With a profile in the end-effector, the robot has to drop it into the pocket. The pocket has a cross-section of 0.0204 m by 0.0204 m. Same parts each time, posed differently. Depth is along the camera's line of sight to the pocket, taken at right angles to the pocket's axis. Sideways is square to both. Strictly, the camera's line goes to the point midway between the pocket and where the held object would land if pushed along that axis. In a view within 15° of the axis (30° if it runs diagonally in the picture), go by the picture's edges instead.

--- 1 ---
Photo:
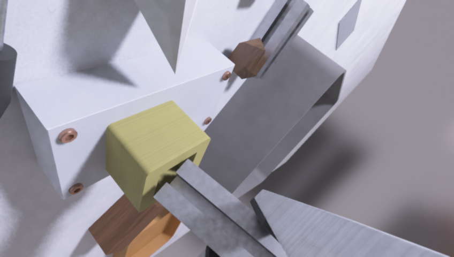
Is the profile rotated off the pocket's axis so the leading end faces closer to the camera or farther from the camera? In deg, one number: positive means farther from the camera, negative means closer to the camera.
-2

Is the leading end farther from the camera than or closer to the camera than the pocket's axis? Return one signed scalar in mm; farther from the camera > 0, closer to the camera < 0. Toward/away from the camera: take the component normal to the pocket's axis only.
-1

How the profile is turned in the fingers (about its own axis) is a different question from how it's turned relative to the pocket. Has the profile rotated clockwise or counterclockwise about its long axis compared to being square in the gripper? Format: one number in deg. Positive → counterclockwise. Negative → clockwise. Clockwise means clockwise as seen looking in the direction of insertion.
-18

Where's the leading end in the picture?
(174, 182)

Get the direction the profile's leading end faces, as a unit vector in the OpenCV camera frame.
[-0.78, -0.58, 0.22]

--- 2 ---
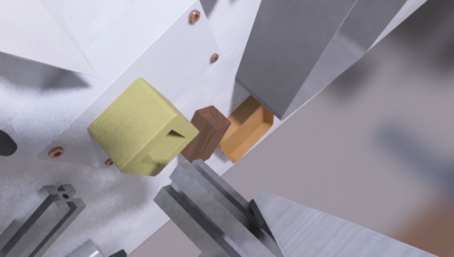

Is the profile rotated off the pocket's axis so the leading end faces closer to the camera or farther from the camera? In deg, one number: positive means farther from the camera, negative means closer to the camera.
+1

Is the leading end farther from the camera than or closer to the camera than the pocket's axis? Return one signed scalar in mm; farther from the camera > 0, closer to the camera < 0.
-2

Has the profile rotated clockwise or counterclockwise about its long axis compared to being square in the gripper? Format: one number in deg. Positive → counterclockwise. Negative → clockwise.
+16

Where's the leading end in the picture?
(178, 178)

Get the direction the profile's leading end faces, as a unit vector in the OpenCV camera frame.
[-0.74, -0.61, 0.30]

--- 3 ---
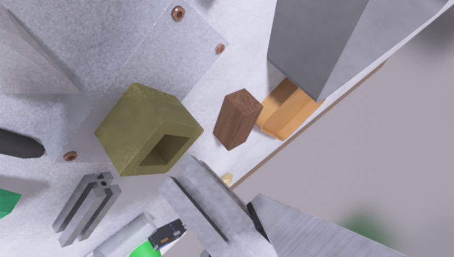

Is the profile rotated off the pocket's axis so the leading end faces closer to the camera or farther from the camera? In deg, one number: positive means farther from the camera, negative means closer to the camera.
+3

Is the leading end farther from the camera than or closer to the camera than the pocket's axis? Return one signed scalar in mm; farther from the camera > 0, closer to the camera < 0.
0

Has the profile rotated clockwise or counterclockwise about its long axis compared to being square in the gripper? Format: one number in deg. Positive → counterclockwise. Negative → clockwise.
0

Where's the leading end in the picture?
(183, 174)

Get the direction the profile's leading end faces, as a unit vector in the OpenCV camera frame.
[-0.68, -0.62, 0.40]

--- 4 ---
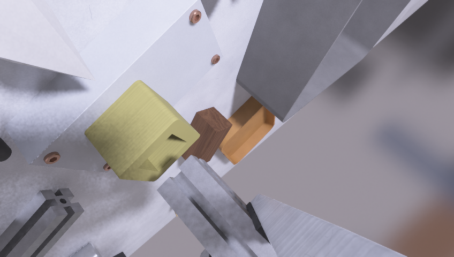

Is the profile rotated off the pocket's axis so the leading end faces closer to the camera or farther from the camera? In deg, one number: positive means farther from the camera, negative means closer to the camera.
0

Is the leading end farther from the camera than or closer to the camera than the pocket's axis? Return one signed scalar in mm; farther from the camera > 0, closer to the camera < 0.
0

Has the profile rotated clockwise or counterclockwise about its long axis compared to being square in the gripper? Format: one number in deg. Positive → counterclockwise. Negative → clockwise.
0

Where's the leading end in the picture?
(182, 173)

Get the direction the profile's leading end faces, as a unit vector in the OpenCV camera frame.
[-0.69, -0.66, 0.29]

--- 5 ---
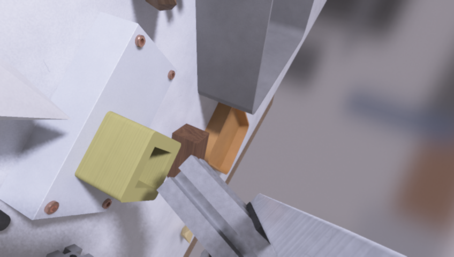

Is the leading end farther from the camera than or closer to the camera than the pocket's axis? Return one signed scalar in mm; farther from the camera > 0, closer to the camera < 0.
-9

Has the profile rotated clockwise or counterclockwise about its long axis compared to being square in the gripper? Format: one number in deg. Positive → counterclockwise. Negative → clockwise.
0

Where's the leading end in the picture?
(182, 173)

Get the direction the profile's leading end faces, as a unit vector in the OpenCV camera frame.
[-0.69, -0.66, 0.29]

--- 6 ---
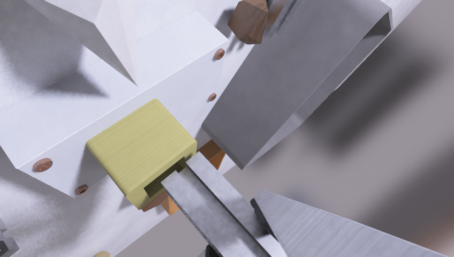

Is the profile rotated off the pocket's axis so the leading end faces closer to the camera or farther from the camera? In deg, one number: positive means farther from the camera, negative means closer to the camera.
+4

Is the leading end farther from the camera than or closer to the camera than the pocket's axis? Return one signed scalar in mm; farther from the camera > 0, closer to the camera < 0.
+1

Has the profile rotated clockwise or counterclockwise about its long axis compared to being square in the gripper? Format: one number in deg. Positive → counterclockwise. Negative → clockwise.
-21

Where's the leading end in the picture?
(182, 173)

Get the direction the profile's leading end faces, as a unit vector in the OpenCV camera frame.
[-0.69, -0.66, 0.29]

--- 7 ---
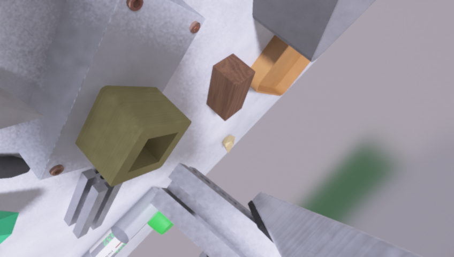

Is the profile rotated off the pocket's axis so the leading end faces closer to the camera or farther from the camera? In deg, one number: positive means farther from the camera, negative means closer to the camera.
+7

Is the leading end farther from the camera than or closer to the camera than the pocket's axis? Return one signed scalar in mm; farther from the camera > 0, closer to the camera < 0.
+4

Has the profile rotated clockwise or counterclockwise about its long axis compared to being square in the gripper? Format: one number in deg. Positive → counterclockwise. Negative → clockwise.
0

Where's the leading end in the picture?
(174, 183)

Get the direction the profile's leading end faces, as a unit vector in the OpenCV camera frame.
[-0.78, -0.53, 0.34]

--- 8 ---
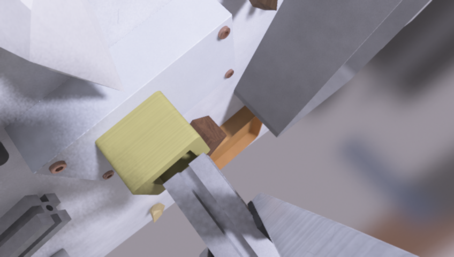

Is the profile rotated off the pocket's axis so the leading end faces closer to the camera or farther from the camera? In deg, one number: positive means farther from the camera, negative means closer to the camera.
-5

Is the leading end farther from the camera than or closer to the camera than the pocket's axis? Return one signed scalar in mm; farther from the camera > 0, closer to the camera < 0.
-4

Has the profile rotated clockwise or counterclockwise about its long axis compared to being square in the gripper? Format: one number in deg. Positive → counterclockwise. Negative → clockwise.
-4

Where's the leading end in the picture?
(188, 169)

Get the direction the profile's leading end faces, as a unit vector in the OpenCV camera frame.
[-0.62, -0.77, 0.17]
